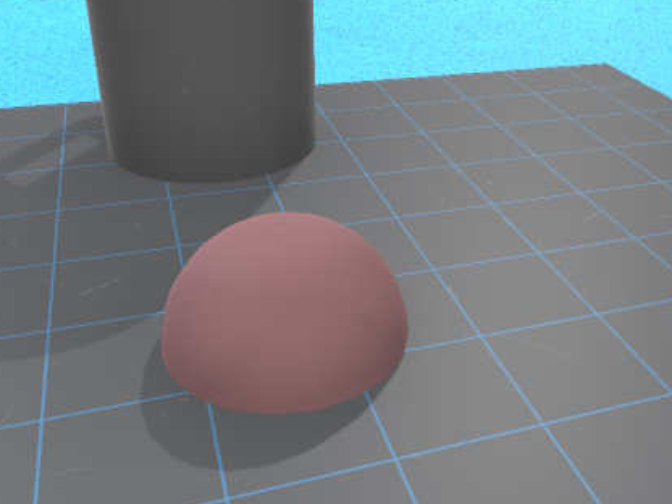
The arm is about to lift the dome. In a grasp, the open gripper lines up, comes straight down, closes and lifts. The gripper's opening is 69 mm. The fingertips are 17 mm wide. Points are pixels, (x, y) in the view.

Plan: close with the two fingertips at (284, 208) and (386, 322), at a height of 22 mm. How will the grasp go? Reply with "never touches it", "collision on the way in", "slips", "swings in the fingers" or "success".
slips
